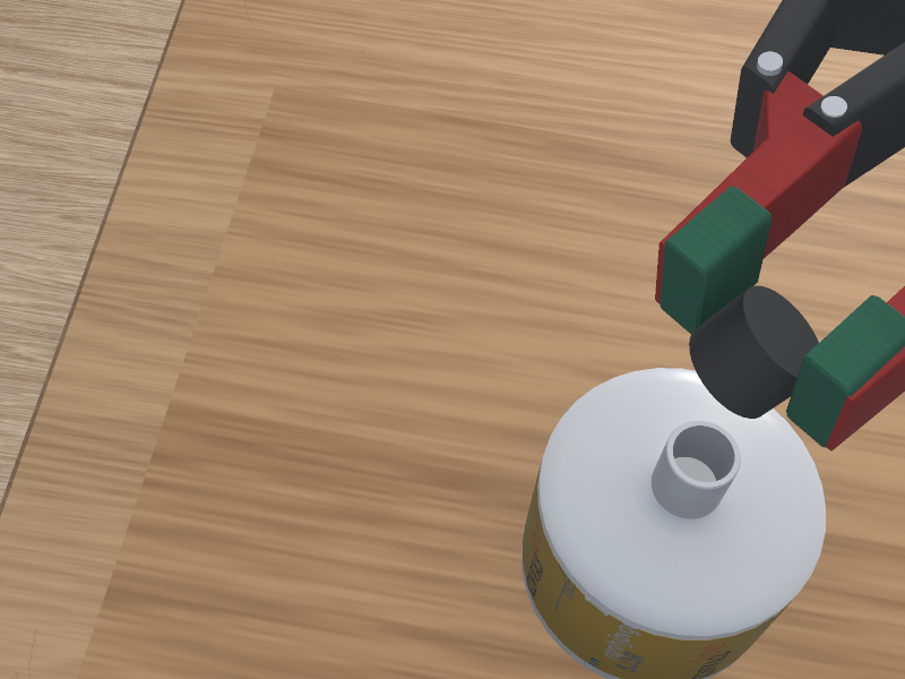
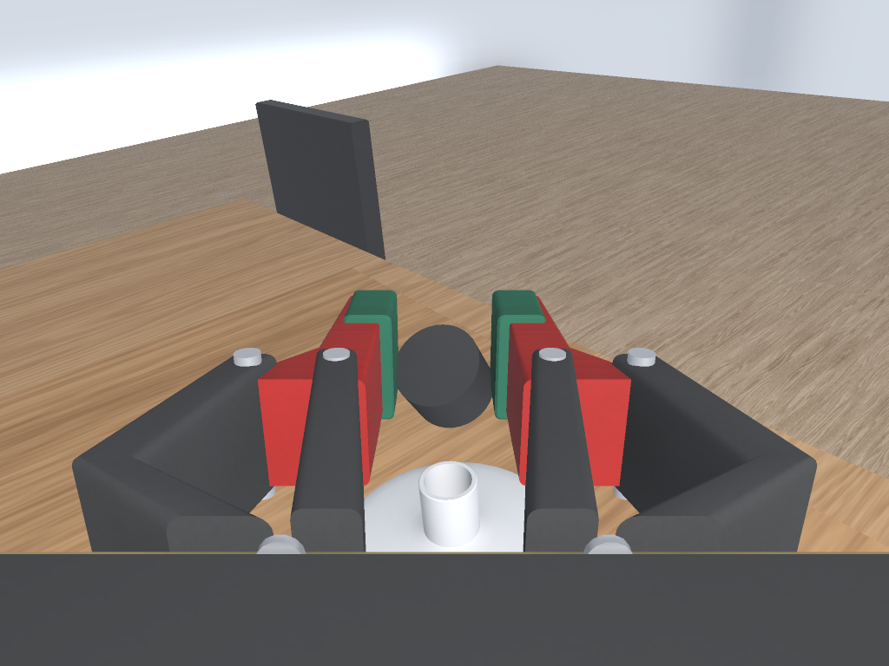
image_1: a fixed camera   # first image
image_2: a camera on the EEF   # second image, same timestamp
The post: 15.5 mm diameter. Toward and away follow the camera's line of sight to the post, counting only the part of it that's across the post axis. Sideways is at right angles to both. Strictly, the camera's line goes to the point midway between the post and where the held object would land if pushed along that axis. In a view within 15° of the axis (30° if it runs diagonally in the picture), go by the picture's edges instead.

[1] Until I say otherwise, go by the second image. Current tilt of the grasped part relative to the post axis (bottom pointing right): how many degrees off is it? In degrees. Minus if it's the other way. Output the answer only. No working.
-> +15.3
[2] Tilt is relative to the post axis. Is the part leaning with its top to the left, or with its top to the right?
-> Top to the left
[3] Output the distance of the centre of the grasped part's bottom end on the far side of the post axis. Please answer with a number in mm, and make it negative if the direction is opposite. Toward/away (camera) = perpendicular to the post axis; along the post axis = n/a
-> -1
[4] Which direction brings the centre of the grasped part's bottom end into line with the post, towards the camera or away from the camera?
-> Away
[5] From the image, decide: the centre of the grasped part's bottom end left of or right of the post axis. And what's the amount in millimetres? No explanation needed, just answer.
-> 3 mm right
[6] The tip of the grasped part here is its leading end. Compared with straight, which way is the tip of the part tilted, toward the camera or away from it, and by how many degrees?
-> Away from the camera, 30.7°
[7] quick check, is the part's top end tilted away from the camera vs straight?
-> no
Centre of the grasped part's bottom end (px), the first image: (728, 372)
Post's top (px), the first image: (703, 453)
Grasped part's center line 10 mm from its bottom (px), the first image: (767, 343)
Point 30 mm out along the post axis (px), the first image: (740, 384)
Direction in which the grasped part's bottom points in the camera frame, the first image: [-0.57, 0.53, 0.62]
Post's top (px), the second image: (447, 479)
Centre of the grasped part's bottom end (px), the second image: (453, 388)
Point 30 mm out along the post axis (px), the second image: (439, 384)
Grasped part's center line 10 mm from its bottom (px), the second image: (441, 371)
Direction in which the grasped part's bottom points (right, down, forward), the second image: [0.30, 0.46, 0.84]
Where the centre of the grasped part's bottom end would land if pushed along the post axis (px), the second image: (460, 481)
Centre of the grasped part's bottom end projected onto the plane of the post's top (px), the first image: (694, 440)
